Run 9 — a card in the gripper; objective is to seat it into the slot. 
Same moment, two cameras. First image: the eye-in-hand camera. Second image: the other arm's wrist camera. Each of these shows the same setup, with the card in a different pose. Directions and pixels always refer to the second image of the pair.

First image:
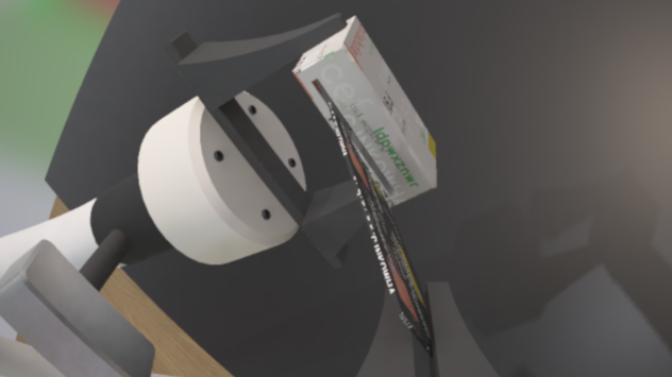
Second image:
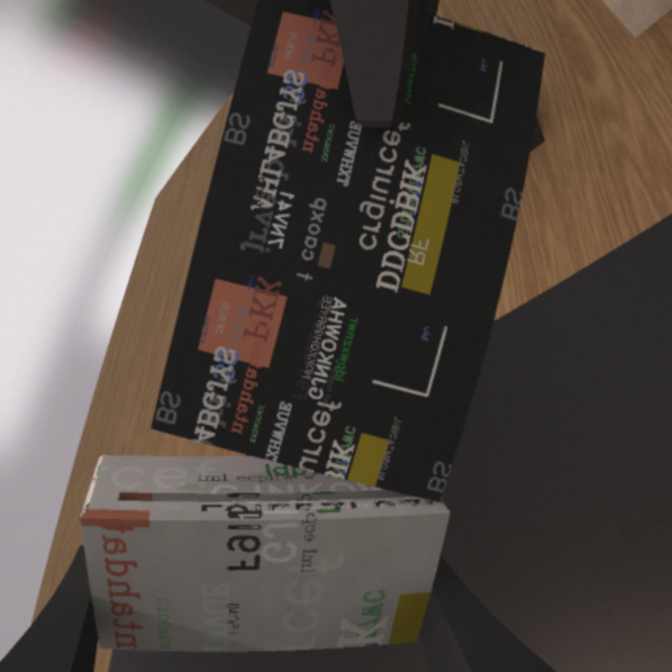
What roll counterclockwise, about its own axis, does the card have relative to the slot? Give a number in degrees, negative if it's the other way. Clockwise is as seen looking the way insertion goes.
-8
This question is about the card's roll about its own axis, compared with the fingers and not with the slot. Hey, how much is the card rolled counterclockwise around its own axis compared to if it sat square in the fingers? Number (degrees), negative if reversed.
22
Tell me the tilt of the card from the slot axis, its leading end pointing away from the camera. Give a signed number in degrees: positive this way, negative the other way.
-15
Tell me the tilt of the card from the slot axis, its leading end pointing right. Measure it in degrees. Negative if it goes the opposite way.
-12
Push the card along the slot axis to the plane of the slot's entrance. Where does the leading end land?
x=295, y=496

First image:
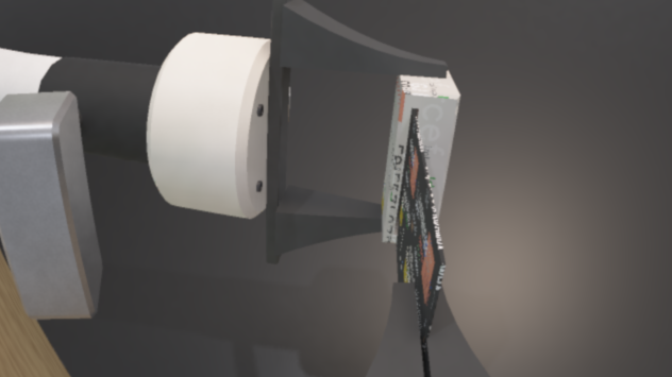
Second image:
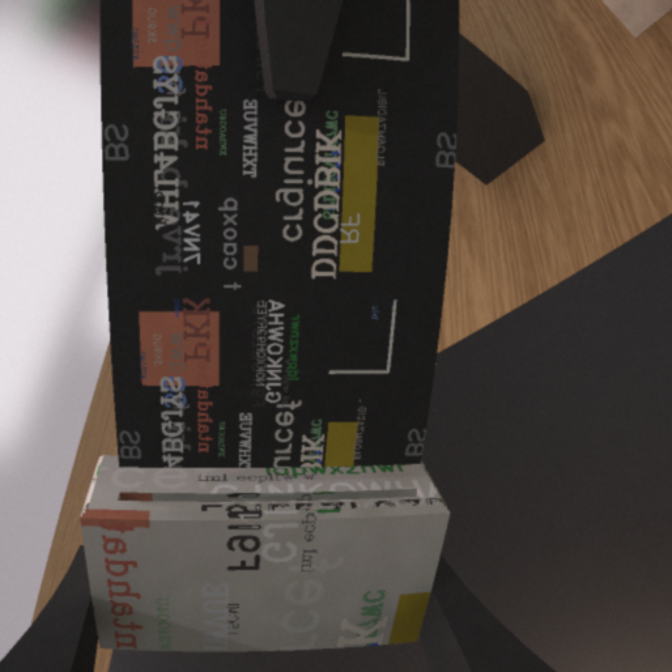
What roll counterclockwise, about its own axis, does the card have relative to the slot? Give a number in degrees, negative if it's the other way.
0
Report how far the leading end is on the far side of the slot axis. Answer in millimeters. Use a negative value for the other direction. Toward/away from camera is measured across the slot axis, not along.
0
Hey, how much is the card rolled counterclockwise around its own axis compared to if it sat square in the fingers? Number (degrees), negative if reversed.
-6
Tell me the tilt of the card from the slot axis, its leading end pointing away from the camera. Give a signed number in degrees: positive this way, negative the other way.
0
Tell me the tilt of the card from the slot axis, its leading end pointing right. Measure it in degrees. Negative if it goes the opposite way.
0
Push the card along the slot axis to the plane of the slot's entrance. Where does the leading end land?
x=271, y=498

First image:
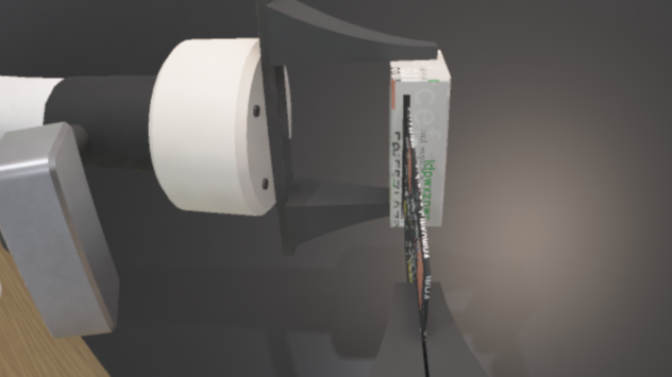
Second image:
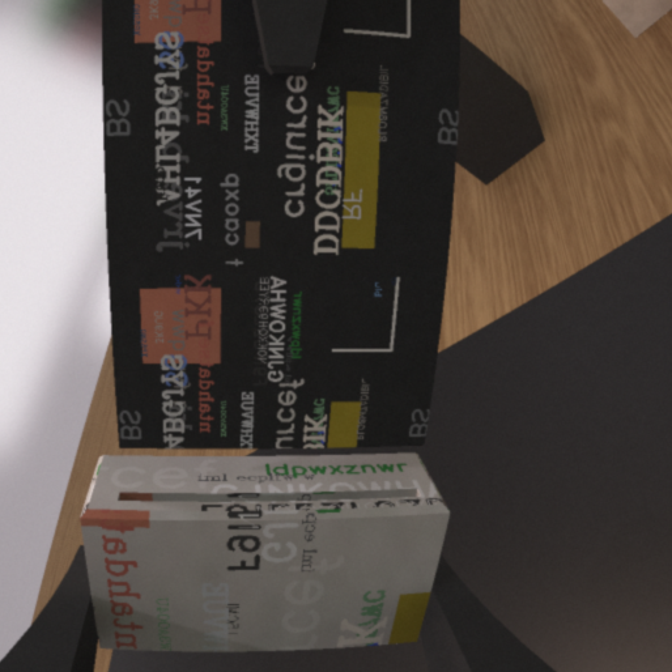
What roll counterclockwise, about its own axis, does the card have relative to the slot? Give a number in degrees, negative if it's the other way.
0
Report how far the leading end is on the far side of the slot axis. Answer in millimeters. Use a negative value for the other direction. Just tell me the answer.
0
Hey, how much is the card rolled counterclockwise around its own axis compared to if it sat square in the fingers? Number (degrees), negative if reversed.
0
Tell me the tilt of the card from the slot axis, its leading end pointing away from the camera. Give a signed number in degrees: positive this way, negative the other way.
0
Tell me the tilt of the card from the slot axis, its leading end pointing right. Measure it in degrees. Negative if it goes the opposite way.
0
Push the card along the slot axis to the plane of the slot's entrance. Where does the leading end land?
x=272, y=497

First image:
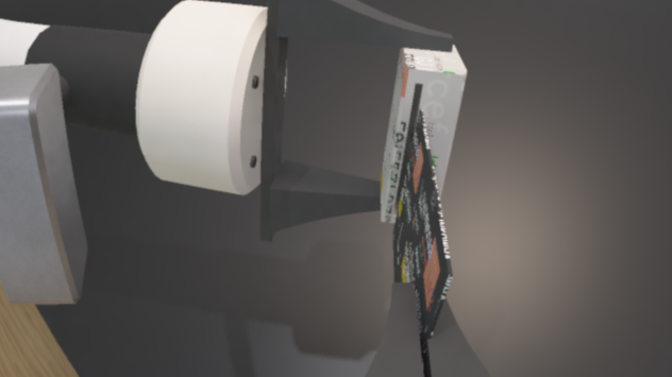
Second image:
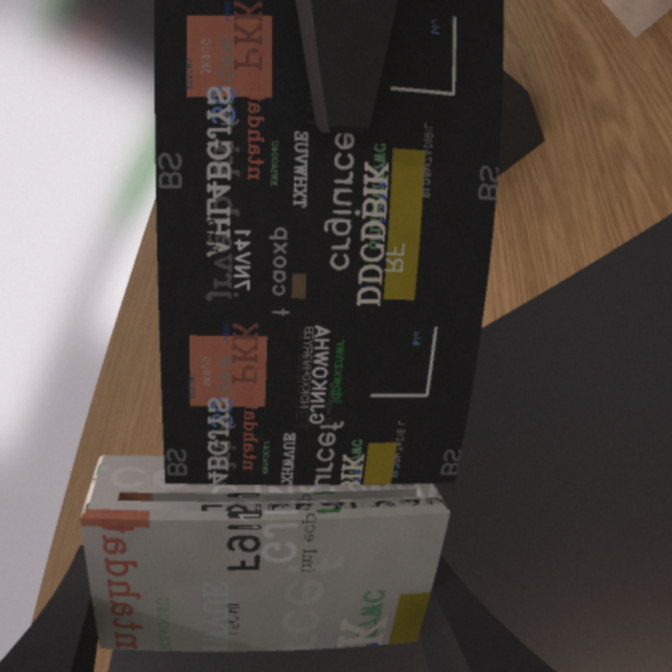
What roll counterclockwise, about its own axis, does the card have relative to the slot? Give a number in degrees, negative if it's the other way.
-2
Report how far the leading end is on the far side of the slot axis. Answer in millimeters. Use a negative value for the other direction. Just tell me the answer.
2
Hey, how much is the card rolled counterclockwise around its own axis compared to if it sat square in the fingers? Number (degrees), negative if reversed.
-10
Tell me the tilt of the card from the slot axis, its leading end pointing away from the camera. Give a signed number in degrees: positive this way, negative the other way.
0
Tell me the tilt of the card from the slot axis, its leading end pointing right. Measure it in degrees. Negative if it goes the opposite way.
0
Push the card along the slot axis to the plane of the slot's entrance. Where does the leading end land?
x=312, y=493
